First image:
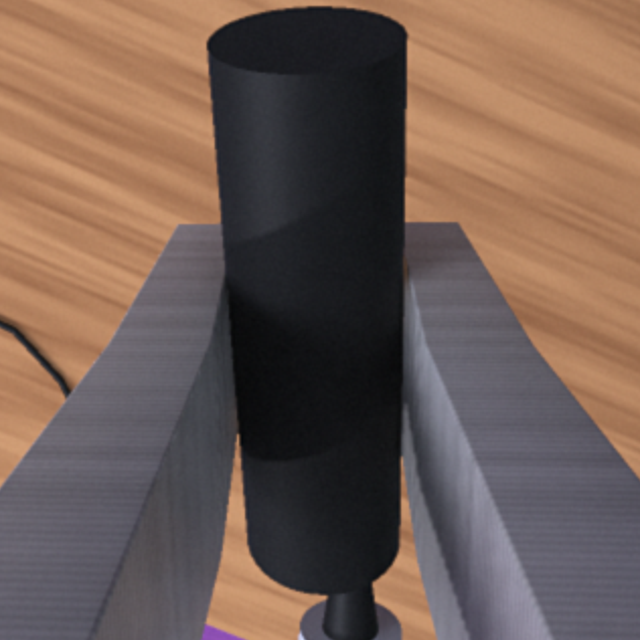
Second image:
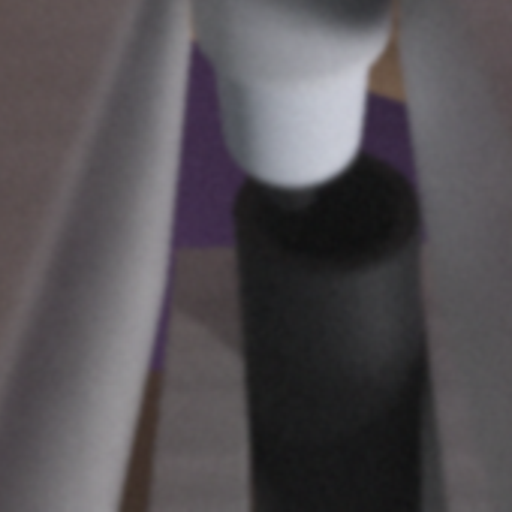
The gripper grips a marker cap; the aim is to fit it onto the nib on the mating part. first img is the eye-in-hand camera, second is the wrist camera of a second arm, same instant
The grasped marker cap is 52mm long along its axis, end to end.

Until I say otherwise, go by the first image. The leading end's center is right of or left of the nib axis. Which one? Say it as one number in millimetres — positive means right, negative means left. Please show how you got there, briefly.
Leading end at (323, 537), nib at (351, 553)
Gap along the axis ≈ 1.9 mm
Pushed straight on, it lands at (323, 553)
Its miss has a component of 27.8 px left
Scale that way ≈ 10.04 px/mm
Offset = 27.8 / 10.04 = 2.8 mm
So: -2.8

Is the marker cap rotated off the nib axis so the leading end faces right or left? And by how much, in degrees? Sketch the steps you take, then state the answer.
Leading end at (323, 537)
50 mm back along its center line: (307, 66)
If it were straight, that would be at (322, 32)
The difference has a component of 12.5 px left
At about 12.21 px/mm, that's 12.5 / 12.21 = 1.0 mm
Its tail end leans asin(1.0 / 50) = 1° that way, so its leading end points right
So: 1° right

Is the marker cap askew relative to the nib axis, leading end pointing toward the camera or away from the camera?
Away
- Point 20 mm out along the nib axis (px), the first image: (352, 369)
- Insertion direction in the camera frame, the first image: [0.03, 0.96, 0.27]
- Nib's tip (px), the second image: (291, 192)
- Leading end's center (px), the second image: (326, 206)
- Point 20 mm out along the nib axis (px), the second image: (292, 323)
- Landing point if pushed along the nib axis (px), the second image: (326, 193)
